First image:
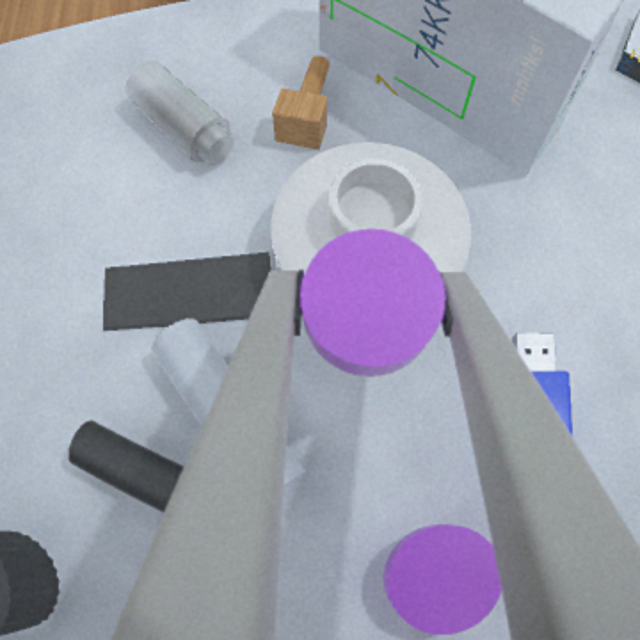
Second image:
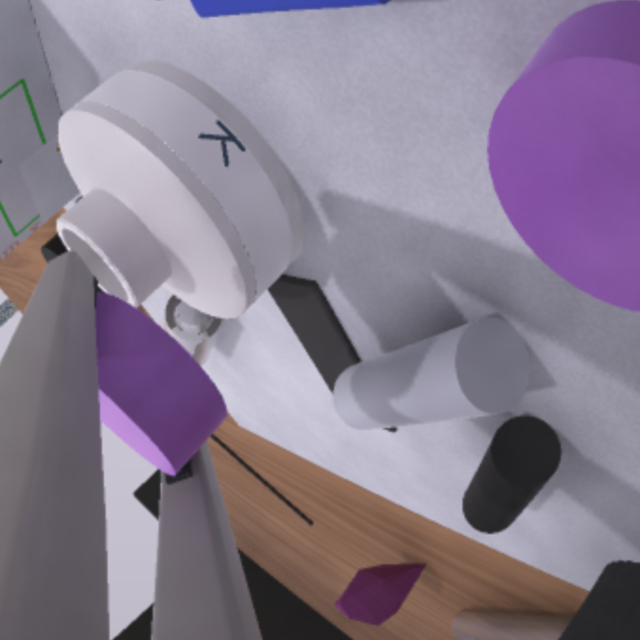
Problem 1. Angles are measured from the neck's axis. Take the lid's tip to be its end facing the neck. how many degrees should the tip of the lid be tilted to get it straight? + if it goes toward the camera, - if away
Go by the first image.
+4°
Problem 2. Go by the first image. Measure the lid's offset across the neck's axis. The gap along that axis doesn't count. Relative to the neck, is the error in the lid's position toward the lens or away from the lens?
Toward the lens
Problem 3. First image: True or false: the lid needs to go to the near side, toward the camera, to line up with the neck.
False
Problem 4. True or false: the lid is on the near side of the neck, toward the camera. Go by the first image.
True
